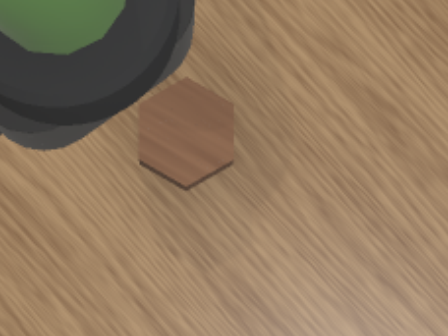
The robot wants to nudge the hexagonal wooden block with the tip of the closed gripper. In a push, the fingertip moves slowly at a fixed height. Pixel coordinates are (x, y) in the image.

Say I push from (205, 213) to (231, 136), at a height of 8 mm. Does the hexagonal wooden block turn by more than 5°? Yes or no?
Yes

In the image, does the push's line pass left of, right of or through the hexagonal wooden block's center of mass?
Right of it

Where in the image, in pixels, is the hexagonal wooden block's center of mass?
(186, 135)
